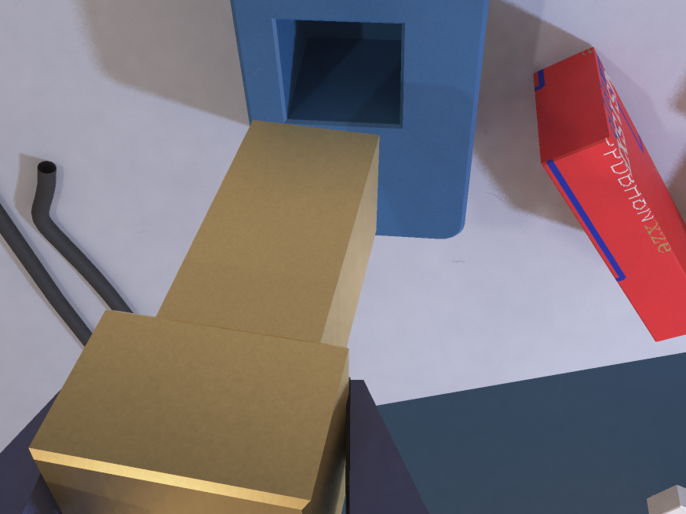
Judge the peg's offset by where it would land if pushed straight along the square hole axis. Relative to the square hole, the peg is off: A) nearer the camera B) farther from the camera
B
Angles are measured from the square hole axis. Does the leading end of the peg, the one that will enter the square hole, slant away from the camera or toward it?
away
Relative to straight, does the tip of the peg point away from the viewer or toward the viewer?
away
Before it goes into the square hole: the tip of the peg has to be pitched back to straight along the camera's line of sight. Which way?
Toward the lens
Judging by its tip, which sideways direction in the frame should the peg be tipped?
Left
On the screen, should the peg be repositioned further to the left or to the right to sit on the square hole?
It should be repositioned further to the right.
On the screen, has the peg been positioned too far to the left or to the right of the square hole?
It has been positioned too far to the left.
